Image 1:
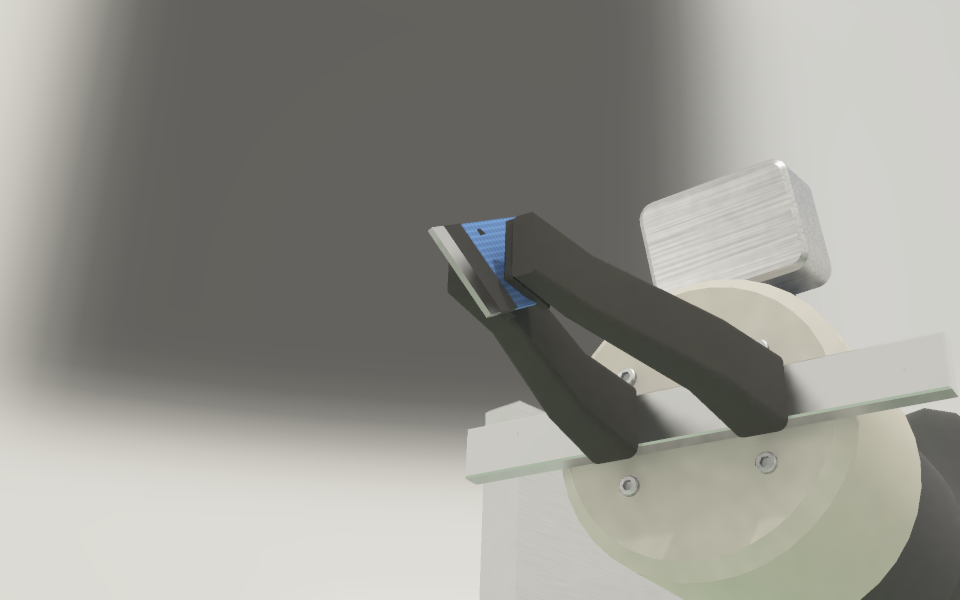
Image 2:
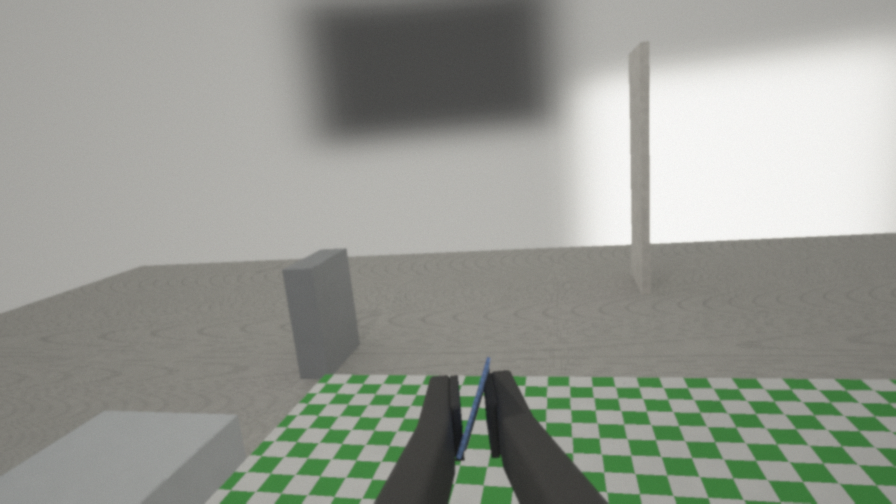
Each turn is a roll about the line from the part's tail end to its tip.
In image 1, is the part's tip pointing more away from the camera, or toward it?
toward
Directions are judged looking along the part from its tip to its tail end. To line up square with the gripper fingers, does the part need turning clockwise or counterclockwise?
clockwise
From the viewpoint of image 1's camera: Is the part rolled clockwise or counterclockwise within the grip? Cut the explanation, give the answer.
counterclockwise
